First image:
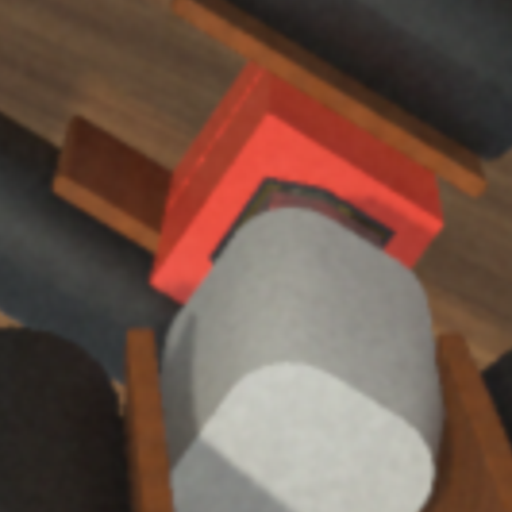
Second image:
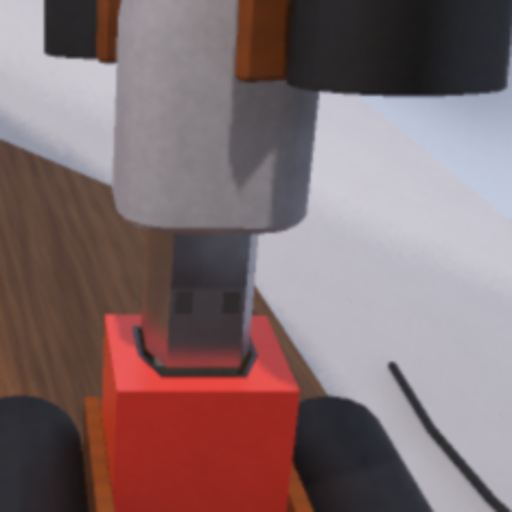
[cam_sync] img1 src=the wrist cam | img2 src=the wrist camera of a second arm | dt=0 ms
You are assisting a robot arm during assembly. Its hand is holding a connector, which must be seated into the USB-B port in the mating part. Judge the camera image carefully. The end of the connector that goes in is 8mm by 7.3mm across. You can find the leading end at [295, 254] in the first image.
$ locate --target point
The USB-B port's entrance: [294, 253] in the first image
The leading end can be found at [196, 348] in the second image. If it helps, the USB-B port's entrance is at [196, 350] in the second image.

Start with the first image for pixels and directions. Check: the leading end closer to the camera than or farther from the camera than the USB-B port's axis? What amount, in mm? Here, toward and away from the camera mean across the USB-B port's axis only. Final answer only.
0.0 mm

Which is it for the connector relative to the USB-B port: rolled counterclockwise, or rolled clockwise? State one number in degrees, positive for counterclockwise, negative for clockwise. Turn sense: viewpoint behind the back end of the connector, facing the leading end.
0

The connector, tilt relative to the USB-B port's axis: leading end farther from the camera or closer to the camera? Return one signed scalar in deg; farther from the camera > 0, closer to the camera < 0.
0
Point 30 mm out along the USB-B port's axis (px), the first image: [288, 470]
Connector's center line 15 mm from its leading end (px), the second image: [208, 168]
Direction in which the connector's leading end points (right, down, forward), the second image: [-0.01, 0.92, 0.38]
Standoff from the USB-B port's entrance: 0.2 mm
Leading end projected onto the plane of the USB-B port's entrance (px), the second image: [195, 350]
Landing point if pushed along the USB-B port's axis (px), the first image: [295, 253]
